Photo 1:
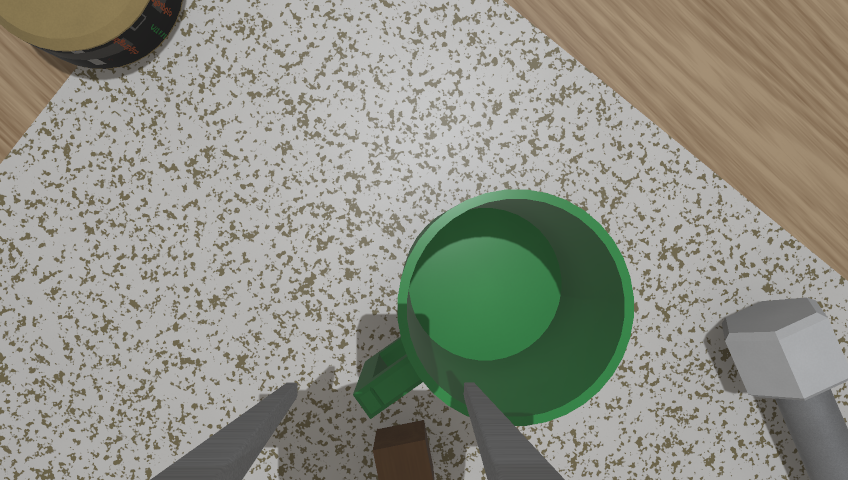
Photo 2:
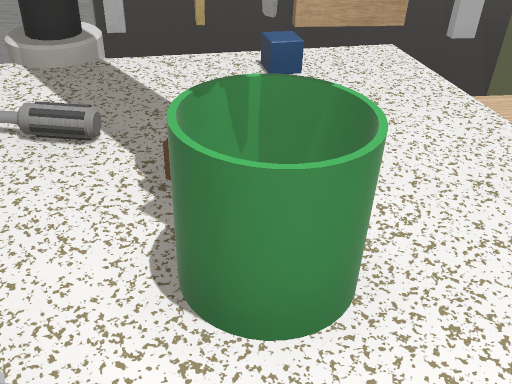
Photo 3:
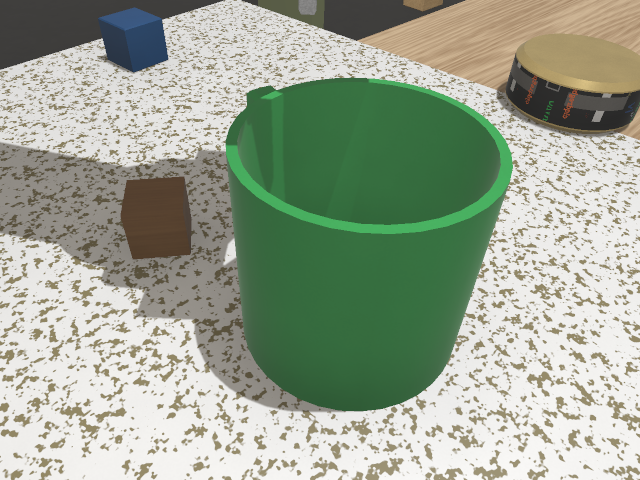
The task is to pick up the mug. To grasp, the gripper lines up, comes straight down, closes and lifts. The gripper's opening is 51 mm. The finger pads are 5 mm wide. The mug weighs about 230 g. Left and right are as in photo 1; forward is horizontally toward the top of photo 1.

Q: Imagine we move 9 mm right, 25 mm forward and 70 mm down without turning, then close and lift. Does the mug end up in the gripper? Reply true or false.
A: true

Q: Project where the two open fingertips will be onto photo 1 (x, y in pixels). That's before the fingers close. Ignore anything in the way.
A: [354, 283] and [469, 283]

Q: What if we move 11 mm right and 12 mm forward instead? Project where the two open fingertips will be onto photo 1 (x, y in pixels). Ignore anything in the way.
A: [332, 351] and [498, 351]

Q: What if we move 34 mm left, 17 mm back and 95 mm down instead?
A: [272, 363] and [376, 363]

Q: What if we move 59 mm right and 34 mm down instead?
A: [475, 360] and [610, 360]

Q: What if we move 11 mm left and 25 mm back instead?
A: [262, 472] and [428, 471]

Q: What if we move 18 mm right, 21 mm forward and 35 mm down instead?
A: [366, 304] and [502, 304]

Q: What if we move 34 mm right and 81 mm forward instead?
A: [409, 125] and [576, 126]
